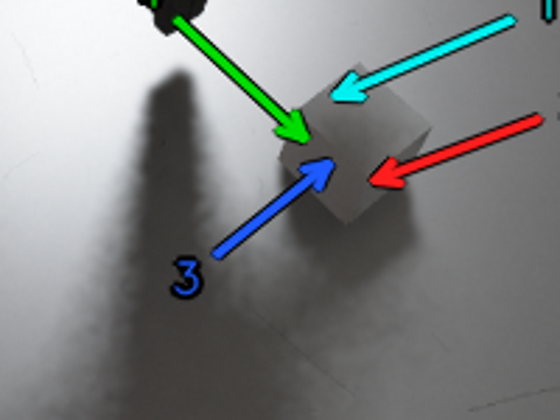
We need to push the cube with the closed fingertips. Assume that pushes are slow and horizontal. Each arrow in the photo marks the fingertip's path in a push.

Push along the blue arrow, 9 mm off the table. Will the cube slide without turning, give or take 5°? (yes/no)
yes
